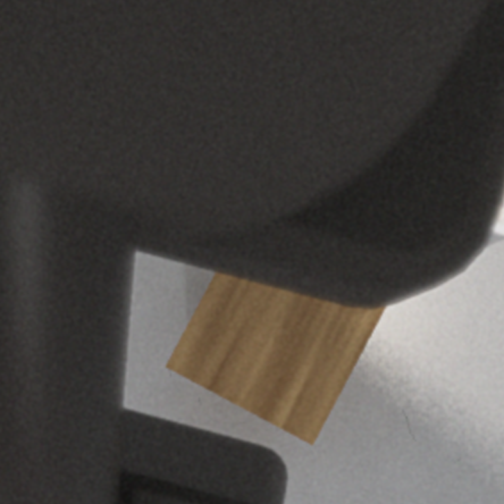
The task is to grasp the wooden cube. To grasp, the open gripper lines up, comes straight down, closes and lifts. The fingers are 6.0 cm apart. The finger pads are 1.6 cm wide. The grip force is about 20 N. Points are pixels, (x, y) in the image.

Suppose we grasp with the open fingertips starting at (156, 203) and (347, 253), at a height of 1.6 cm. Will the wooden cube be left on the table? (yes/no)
yes
